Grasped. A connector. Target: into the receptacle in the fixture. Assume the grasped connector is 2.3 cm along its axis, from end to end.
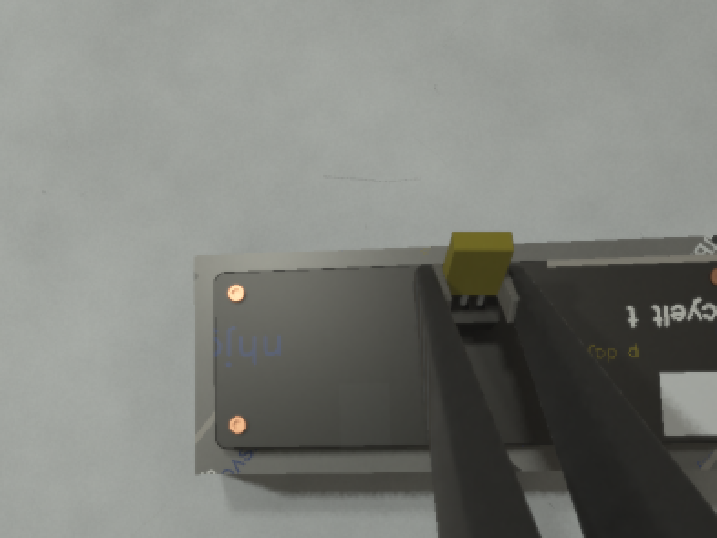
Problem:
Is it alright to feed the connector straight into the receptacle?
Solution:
No. Swing the connector's rear end 5 degrees left and 23 degrees down in the image, pivoting on its leading end. Shift the connector 0.7 mm right. Then guide it straight in.
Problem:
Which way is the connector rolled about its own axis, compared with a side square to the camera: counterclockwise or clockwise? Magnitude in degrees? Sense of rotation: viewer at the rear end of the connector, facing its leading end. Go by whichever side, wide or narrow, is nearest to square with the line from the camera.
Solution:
Counterclockwise, 21 degrees
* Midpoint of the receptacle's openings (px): (465, 305)
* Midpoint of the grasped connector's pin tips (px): (462, 303)
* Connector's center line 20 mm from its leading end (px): (480, 248)
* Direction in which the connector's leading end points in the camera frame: [0.03, 0.52, 0.86]
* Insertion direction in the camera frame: [0.13, 0.15, 0.98]
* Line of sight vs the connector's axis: 34 degrees
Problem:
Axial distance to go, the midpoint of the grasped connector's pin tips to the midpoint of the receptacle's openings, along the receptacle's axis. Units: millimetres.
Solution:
Can't tell exactly from nearly end-on: roughly 0 to 13 mm. A look from the side would settle it.
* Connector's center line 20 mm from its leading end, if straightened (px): (473, 286)
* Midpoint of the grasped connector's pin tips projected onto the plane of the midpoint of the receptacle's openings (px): (461, 304)
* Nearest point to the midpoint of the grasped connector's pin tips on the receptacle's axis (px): (466, 304)
